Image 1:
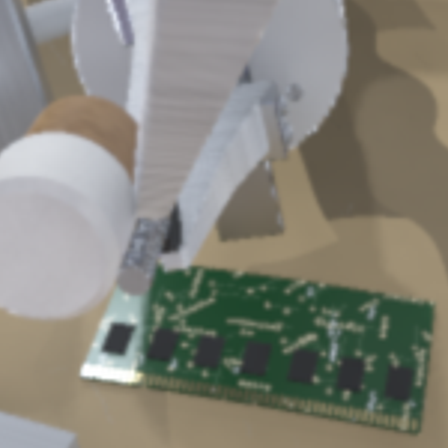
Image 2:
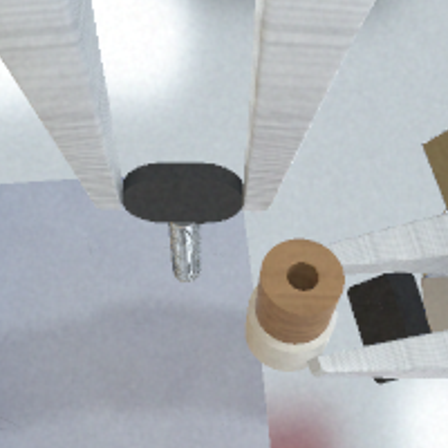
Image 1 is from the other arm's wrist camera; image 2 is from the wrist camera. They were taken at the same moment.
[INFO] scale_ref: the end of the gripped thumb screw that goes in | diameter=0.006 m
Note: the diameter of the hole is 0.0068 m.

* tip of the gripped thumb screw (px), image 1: (133,281)
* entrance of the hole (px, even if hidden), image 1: (87,149)
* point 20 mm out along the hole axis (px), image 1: (111,104)
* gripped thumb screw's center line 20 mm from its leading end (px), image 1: (151,226)
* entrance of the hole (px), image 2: (302,275)
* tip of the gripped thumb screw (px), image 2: (186,270)
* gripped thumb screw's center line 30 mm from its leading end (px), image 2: (182,194)
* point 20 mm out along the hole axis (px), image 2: (315,229)
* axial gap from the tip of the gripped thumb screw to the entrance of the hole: 0 mm
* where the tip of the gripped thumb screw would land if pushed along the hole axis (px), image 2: (186,270)
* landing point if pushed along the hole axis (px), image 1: (133,282)

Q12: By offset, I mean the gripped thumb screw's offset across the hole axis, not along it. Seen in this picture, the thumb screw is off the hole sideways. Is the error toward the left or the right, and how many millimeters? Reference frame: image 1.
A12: Toward the right, 14 mm

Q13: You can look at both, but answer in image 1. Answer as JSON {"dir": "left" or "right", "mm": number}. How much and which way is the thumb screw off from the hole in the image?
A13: {"dir": "right", "mm": 14}

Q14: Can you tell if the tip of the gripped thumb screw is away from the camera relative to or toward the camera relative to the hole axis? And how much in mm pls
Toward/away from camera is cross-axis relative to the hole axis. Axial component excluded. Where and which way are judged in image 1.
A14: away, 20 mm

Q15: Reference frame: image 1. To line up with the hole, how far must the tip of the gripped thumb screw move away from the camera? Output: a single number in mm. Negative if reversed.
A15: -20

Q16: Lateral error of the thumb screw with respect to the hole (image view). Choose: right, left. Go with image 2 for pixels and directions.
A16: Left

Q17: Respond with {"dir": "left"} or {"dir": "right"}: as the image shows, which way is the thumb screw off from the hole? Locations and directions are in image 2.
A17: {"dir": "left"}
